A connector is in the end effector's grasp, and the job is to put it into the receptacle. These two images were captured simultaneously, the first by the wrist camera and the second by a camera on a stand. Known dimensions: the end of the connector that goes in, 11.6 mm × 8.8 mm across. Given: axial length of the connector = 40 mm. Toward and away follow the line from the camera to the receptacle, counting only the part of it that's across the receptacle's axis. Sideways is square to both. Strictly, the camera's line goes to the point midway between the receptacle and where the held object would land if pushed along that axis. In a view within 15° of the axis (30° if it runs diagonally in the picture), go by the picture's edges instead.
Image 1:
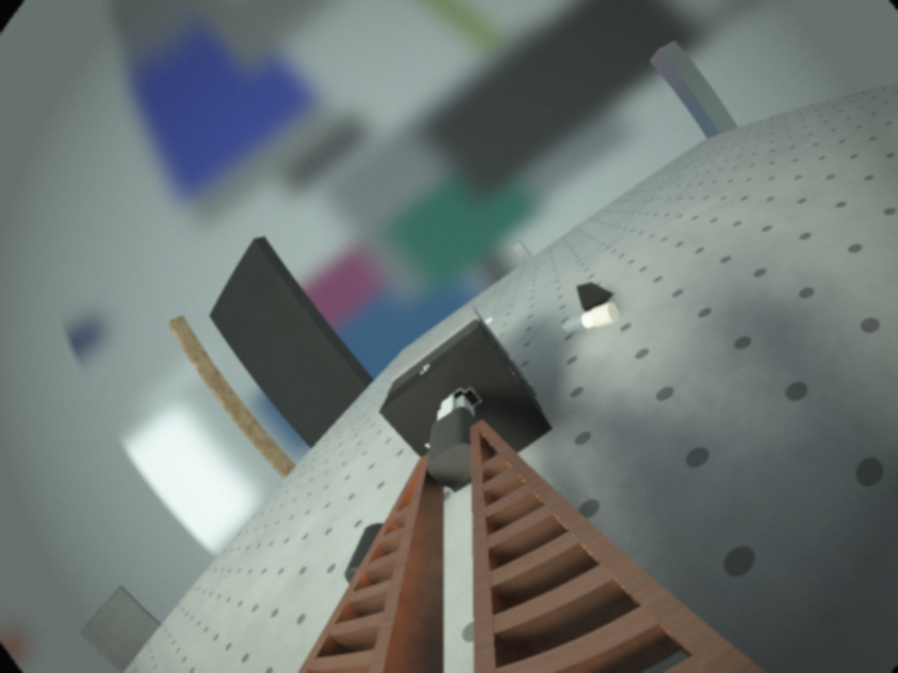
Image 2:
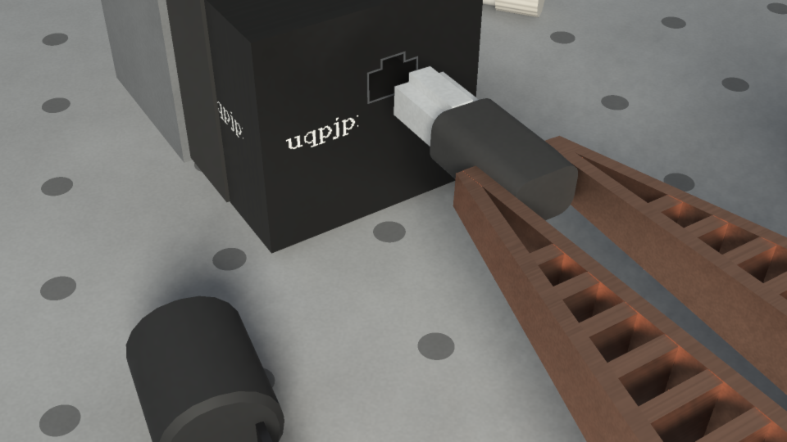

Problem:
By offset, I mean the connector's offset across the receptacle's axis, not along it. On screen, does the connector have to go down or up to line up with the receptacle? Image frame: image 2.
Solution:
Down
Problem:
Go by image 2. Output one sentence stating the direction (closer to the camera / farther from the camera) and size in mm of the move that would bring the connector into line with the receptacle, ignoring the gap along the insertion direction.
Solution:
Move it 3.7 mm farther from the camera.
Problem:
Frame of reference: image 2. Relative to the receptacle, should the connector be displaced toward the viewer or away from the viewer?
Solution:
Away from the viewer
